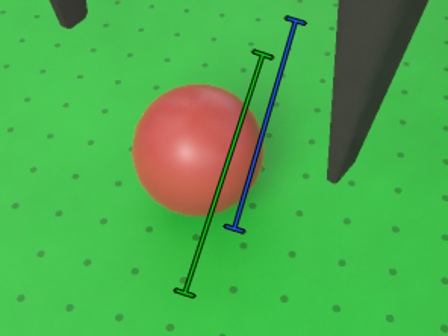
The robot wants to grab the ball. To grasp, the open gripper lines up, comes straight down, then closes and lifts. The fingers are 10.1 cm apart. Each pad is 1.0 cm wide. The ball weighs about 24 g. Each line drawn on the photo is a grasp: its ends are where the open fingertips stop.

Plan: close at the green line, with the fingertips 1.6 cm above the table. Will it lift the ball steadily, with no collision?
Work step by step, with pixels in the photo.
Open fingertips: (184, 293) and (262, 54)
Way in: clear.
The fingers overlap it by 2.6 cm from their tips.
Width at the pads: 4.1 cm
Once gripped, the pads press on it about 20° from head-on.
Weight: about 24 g
Center of mass: (198, 149), 1.0 cm horizontally from the middle of where it's gripped
The pads can hold that.
Answer: Yes
